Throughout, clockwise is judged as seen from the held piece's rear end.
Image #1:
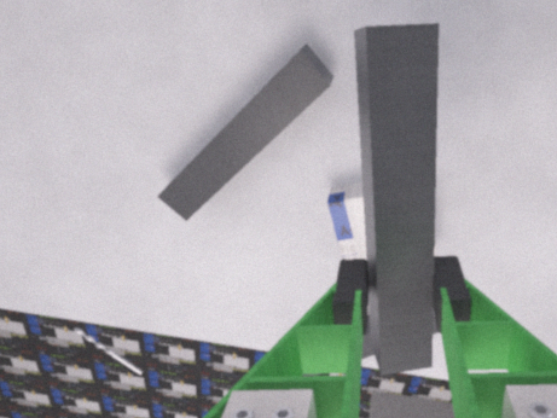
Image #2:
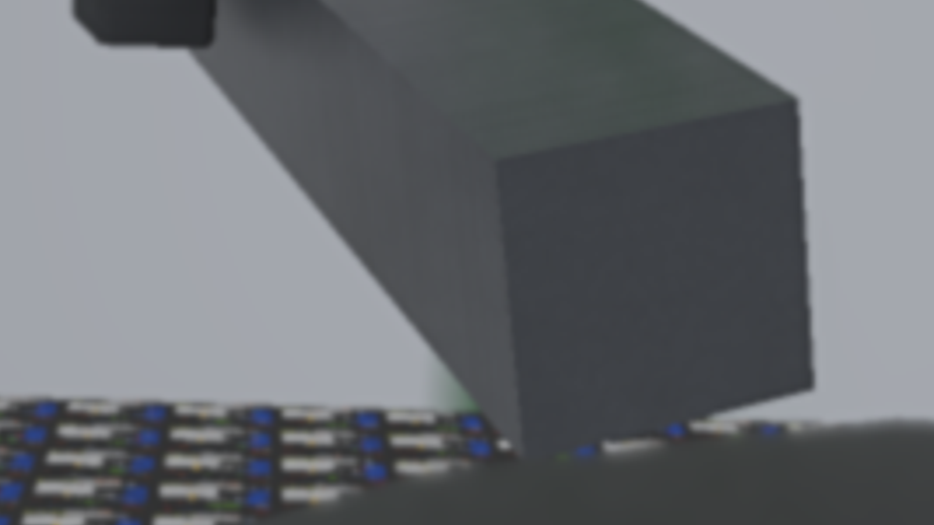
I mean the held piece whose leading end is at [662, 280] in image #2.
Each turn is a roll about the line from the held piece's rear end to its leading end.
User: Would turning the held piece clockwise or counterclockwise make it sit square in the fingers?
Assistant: Counterclockwise
